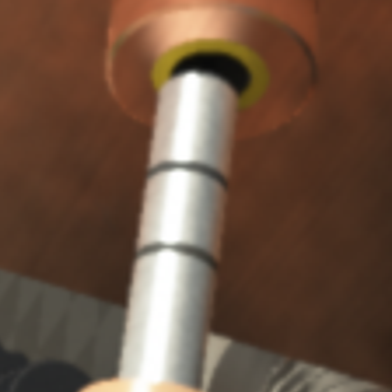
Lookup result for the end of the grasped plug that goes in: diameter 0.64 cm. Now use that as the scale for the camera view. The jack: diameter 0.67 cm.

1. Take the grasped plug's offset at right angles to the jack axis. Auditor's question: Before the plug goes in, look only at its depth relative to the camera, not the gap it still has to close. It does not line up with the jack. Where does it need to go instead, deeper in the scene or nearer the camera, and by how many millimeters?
Nearer the camera, 0.7 mm
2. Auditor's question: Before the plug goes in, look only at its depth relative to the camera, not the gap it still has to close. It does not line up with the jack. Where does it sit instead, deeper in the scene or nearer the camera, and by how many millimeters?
Deeper in the scene, 0.7 mm
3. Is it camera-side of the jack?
No.
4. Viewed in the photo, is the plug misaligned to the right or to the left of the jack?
Left
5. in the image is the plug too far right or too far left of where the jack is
too far left
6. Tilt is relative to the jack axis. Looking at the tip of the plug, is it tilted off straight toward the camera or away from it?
Toward
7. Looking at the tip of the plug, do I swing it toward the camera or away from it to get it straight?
Away
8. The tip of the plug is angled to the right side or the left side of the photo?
It is angled to the right side.
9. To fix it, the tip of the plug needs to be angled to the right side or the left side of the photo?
It needs to be angled to the left side.
